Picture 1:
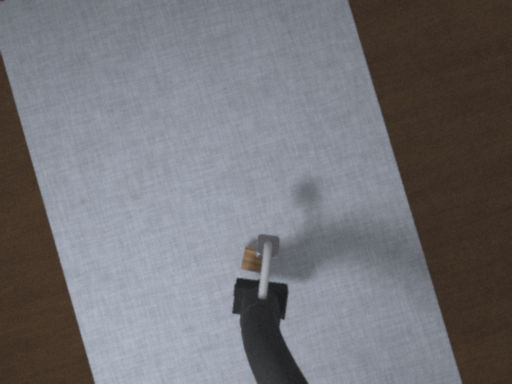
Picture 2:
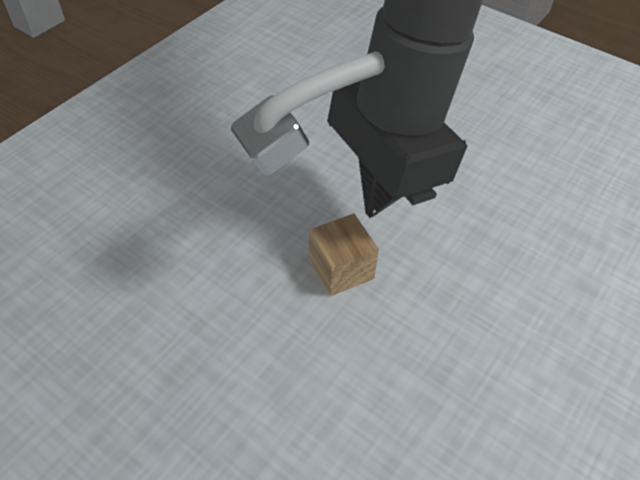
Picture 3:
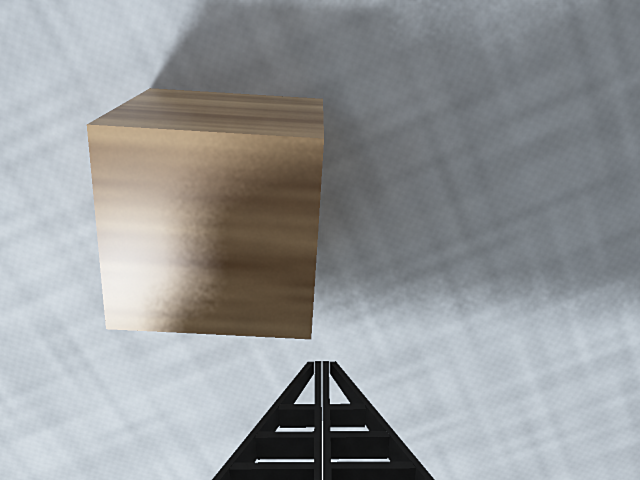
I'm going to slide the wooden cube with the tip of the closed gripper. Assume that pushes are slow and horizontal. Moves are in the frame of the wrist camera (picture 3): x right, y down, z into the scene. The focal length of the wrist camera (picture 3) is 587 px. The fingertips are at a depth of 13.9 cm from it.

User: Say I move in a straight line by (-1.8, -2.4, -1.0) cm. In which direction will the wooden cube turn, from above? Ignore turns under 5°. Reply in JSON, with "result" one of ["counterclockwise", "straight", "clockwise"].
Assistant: {"result": "straight"}

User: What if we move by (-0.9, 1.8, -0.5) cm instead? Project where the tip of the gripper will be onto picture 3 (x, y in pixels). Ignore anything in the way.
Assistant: (281, 449)

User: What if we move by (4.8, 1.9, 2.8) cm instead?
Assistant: (491, 412)

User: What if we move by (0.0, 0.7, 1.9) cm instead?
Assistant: (321, 378)
